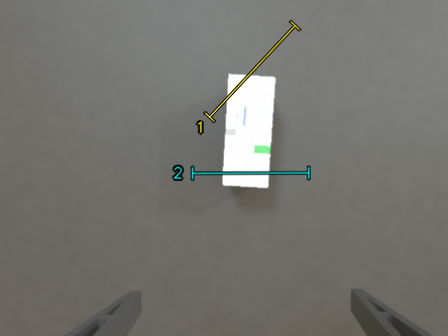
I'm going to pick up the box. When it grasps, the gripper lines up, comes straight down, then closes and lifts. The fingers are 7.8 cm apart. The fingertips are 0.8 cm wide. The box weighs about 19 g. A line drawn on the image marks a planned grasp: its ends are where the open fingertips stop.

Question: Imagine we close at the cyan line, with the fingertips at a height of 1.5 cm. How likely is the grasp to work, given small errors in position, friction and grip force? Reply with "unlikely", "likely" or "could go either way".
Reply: likely
